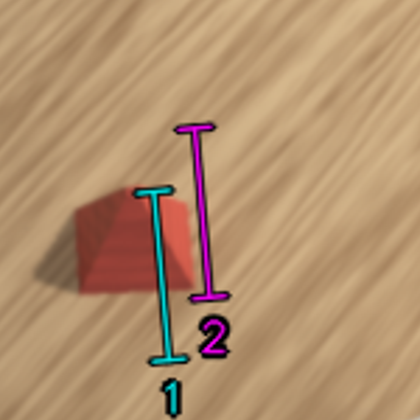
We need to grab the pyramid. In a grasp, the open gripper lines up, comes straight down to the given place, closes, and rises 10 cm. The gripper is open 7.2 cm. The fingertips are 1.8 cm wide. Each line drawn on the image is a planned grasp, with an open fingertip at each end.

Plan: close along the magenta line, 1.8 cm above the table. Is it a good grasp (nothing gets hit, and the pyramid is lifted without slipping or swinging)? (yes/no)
no
